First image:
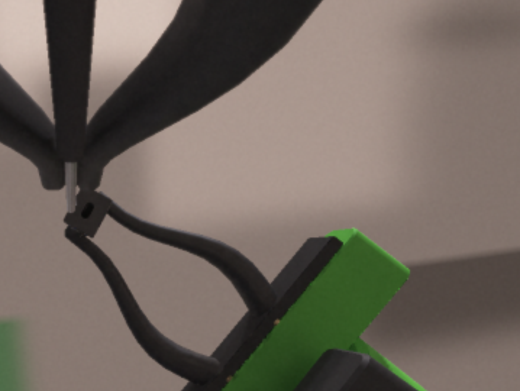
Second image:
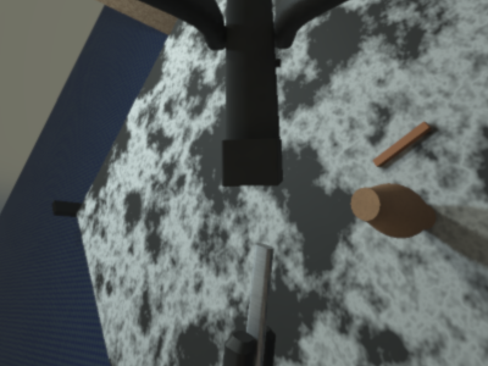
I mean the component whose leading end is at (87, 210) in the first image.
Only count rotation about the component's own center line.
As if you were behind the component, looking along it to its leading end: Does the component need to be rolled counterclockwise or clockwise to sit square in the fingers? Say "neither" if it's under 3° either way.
Counterclockwise
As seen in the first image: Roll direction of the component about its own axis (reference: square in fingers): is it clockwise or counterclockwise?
Counterclockwise
